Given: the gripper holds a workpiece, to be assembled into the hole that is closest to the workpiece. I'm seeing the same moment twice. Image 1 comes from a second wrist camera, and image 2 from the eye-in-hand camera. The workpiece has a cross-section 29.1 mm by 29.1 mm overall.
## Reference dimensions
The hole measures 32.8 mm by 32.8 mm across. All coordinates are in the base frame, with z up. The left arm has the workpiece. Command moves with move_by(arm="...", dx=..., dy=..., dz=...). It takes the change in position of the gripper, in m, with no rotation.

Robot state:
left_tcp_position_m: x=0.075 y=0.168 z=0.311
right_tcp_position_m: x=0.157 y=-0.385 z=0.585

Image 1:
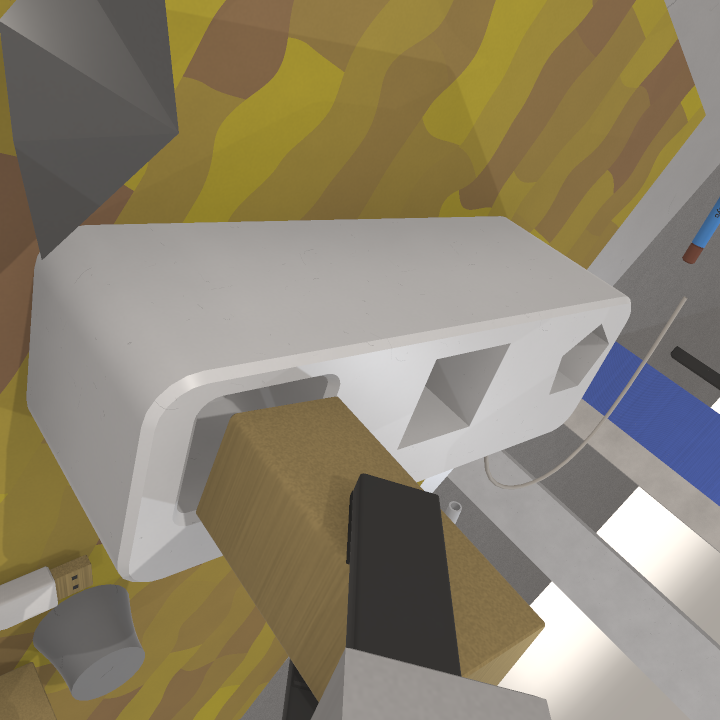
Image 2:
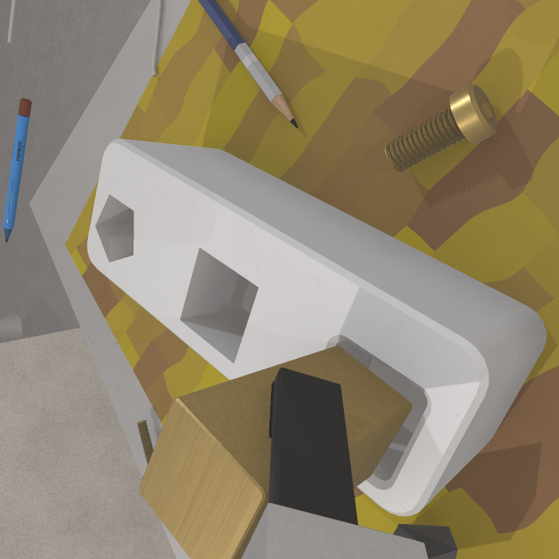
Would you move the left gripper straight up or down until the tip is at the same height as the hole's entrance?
move_by(arm="left", dx=0.000, dy=0.000, dz=-0.002)
